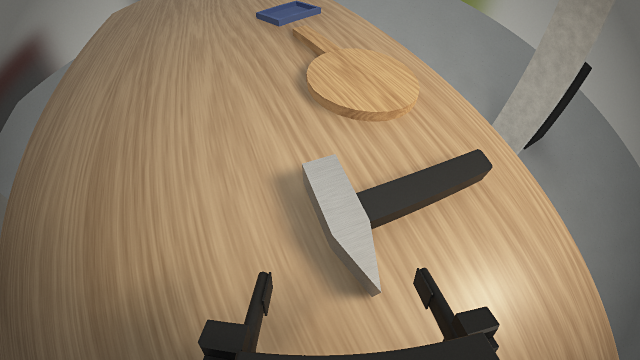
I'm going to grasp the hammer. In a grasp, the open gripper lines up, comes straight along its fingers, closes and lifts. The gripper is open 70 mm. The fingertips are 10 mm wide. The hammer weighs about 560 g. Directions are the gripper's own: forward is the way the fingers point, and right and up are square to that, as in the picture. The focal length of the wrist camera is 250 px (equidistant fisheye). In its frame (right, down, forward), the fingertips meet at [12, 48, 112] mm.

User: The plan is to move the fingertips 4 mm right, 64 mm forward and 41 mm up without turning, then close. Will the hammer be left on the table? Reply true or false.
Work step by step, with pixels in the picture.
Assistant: Open fingertips: [289, 163] and [395, 164]
Their height above the table: 53 mm
Way in: clear.
Between the pads: nothing. They close 28 mm to the side of it.
Answer: true

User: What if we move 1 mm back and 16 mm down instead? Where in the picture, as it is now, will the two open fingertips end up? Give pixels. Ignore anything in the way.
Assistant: [274, 304] and [409, 300]

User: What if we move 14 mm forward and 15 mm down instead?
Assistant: [278, 284] and [401, 281]

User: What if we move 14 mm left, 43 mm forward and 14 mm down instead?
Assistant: [262, 253] and [369, 253]

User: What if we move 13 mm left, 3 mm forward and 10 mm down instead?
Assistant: [250, 289] and [386, 288]

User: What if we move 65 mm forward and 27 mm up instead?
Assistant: [284, 183] and [388, 183]

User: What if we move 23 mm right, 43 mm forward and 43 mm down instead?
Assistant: [318, 286] and [412, 281]

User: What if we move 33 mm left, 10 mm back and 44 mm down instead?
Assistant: [221, 340] and [345, 347]
